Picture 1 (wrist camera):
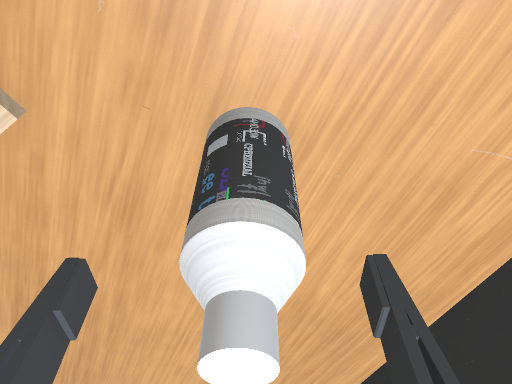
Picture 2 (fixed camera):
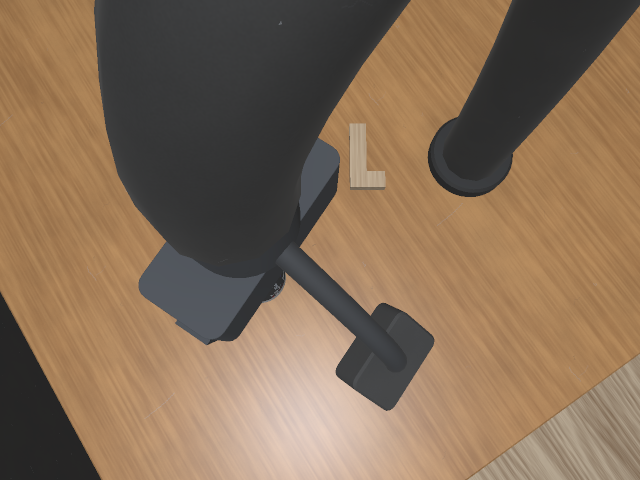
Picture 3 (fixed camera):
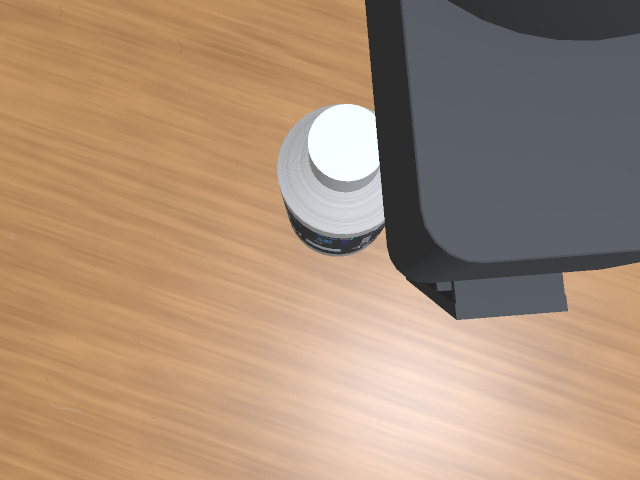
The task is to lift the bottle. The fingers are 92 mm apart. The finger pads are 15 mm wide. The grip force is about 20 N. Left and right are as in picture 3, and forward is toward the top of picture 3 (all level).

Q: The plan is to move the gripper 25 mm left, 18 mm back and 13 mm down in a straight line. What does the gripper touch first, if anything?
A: Nothing
